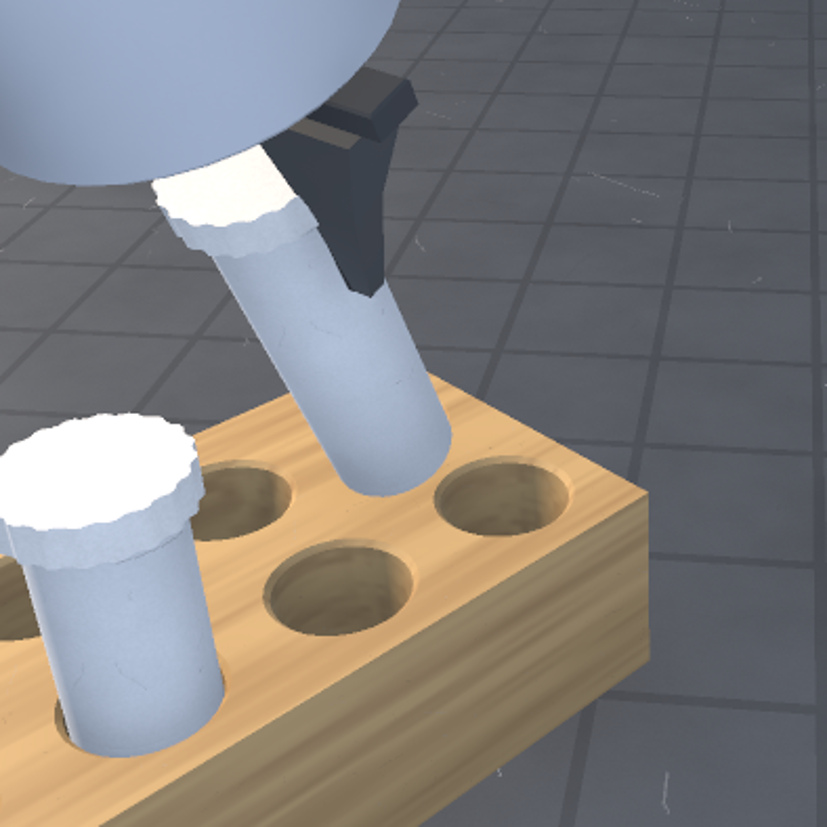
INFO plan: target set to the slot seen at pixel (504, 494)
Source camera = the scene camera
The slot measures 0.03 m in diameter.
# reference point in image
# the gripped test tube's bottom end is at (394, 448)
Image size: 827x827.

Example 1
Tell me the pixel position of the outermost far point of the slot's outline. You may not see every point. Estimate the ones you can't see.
(498, 458)
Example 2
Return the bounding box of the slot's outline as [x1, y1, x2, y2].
[439, 458, 568, 532]
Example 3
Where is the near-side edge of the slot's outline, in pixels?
(509, 532)
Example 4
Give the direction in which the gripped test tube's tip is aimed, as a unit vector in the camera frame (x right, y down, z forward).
[0.18, 0.63, 0.75]
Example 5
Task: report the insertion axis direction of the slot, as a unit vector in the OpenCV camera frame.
[0.02, 0.87, 0.49]
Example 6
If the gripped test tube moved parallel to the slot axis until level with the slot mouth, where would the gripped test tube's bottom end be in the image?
(396, 466)
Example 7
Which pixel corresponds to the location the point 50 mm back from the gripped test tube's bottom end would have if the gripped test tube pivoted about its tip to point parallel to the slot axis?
(372, 257)
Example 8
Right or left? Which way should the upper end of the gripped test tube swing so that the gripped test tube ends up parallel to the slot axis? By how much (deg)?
right, 12 deg
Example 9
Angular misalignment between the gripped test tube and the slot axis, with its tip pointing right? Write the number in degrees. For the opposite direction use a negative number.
12
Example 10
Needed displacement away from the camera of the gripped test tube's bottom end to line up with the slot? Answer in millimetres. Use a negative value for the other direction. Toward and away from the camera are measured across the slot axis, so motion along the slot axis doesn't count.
-16.0
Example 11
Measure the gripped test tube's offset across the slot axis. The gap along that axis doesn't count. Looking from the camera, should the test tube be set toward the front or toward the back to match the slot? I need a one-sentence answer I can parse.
It should be set toward the front.
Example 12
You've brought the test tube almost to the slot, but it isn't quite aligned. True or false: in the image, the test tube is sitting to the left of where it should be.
True
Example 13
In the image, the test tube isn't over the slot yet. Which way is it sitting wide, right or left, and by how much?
Left, 24.6 mm
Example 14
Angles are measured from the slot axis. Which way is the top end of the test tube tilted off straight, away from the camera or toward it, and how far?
Toward the camera, 19 degrees
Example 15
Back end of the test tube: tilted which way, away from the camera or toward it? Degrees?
Toward the camera, 19°
